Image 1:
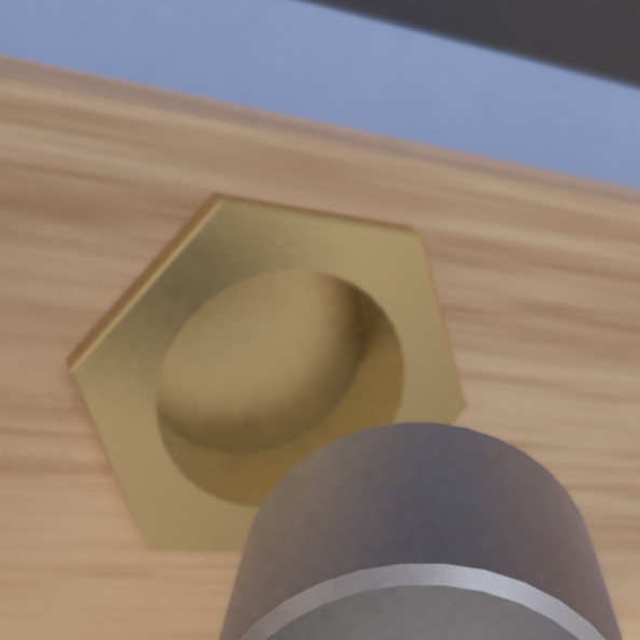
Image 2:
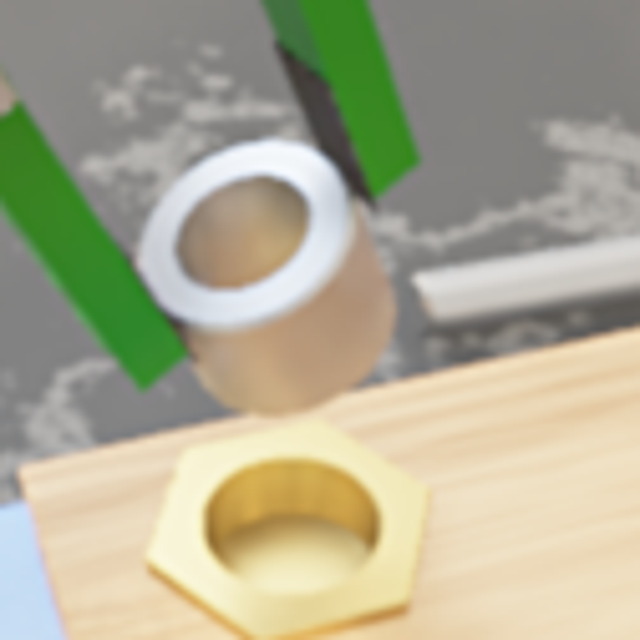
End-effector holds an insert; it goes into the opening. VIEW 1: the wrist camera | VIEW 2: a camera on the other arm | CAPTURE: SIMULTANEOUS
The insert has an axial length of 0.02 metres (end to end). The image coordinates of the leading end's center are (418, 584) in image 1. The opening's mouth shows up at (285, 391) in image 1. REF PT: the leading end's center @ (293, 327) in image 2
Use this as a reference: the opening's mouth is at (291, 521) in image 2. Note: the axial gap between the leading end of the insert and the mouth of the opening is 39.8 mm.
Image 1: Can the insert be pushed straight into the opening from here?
Not yet. Swing the insert's rear end 22 degrees to the right, pivoting on its leading end. Then slide it straight in.
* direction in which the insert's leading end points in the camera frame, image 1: [0.00, -0.28, 0.96]
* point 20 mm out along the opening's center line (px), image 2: (292, 432)
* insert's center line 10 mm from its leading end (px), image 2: (268, 281)
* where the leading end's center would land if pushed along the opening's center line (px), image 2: (292, 521)
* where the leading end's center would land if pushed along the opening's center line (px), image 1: (286, 391)
